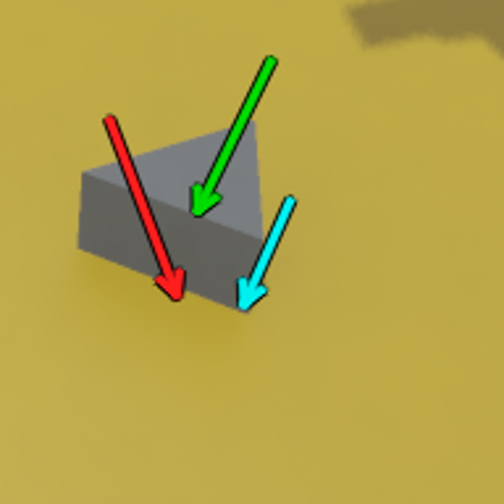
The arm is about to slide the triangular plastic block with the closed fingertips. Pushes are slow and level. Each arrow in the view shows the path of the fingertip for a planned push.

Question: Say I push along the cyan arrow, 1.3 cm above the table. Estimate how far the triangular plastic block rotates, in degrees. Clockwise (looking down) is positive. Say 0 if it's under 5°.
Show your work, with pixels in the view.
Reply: The push goes from [290, 200] to [244, 304].
In the view, it goes mostly down.
The center of mass is at [194, 215]. Projected to the push's height, it's at [192, 224].
The push's line passes right of the center of mass.
Pushing down, right of the center of mass, turns it clockwise.
Answer: 20
